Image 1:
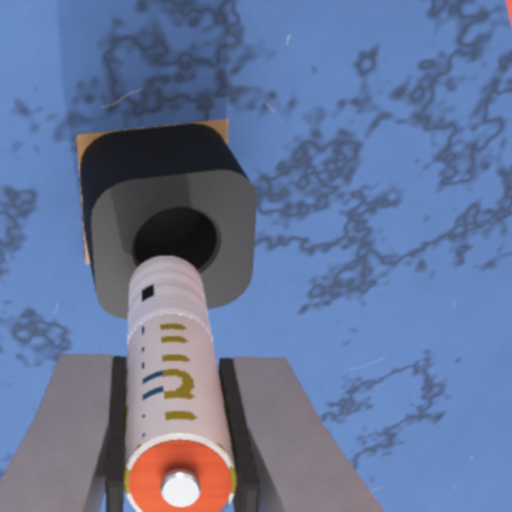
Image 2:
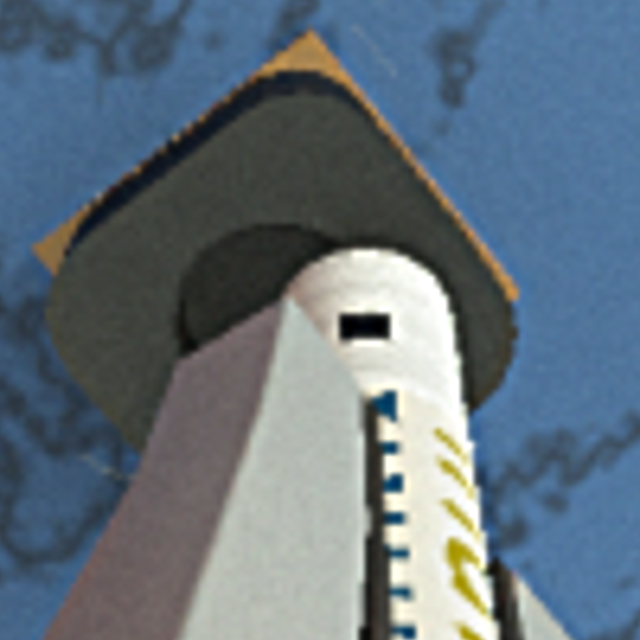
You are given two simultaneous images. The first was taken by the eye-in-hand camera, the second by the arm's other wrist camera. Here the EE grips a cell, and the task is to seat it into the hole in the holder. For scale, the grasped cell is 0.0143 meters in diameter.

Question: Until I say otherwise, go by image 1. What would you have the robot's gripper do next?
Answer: Tilt the cell's tail end 7 deg right and 13 deg away from the camera, pivoting on its tip. Move the cell 4.8 mm right and 5.1 mm towards the camera. Then push it straight in.
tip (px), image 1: (165, 288)
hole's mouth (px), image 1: (176, 245)
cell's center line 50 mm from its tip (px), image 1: (180, 483)
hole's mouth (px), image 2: (275, 327)
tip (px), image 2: (362, 326)
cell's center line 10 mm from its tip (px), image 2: (365, 389)
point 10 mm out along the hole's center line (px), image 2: (278, 359)
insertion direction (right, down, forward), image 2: [-0.01, -0.01, 1.00]
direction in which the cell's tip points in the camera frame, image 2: [0.03, -0.26, 0.96]
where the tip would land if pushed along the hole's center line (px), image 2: (358, 312)
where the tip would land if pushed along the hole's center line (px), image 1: (160, 273)
